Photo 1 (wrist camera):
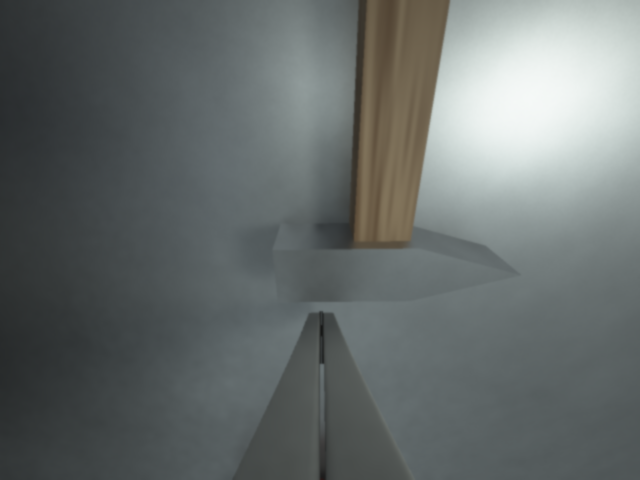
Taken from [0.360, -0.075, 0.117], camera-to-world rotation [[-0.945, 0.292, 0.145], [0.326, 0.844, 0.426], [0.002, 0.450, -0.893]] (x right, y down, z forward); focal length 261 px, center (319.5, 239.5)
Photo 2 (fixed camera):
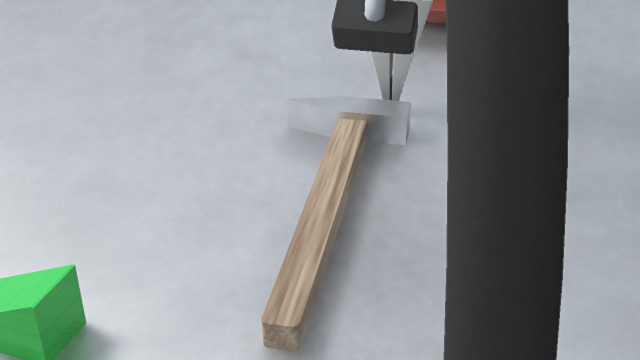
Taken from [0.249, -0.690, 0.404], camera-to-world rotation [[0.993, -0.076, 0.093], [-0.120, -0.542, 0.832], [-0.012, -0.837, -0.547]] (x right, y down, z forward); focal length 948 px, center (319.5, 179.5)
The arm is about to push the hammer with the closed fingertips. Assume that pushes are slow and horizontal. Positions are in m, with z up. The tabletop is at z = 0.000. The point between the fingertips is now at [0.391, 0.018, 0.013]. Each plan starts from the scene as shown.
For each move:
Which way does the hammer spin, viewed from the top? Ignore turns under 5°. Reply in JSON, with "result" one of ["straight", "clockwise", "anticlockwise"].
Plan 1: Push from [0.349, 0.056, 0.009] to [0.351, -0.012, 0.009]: {"result": "straight"}
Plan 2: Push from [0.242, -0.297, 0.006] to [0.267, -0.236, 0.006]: {"result": "straight"}
